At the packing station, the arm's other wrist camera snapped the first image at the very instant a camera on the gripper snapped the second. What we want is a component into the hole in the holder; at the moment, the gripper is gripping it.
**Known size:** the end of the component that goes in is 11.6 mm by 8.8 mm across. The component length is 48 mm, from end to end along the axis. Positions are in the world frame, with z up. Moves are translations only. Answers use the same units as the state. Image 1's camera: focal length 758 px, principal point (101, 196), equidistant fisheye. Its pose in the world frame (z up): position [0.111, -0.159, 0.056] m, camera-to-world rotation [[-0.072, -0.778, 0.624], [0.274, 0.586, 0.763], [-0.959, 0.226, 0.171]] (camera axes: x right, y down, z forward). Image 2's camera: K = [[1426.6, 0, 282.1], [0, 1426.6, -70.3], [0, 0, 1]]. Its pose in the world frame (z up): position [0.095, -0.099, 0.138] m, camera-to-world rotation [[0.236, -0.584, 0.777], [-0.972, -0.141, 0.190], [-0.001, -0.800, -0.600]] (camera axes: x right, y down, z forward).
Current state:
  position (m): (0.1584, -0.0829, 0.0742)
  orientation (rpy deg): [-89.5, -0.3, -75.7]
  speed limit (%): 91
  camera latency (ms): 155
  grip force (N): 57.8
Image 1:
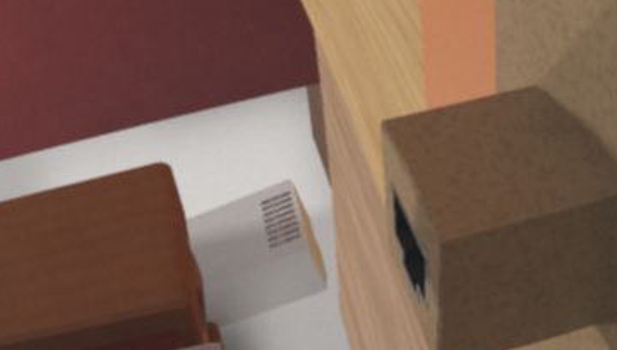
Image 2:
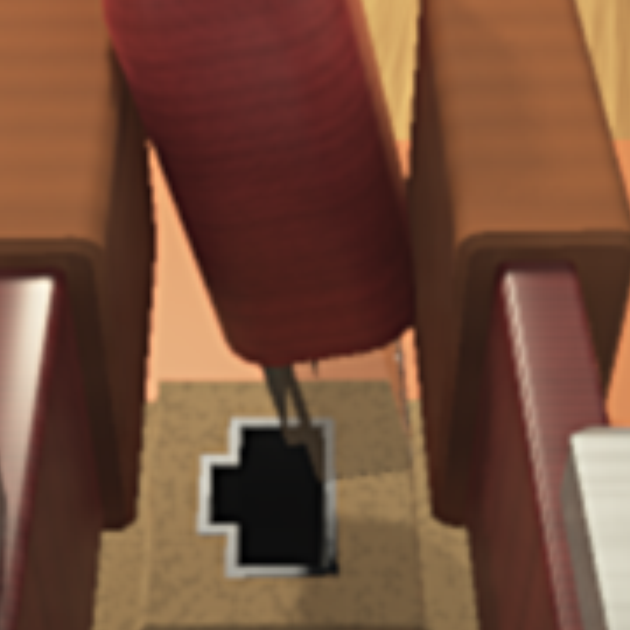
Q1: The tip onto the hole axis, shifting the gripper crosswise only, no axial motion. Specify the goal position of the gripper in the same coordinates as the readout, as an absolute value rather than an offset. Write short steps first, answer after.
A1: Now at (0.1584, -0.0829, 0.0742)
Move by (-0.0012, 0.0057, 0.0000)
x: 0.1584 - 0.0012 = 0.1572
y: -0.0829 + 0.0057 = -0.0772
z: 0.0742 + 0.0000 = 0.0742
=> (0.1572, -0.0772, 0.0742)
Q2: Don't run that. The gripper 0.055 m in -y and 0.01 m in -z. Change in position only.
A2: (0.0000, -0.0550, -0.0100)
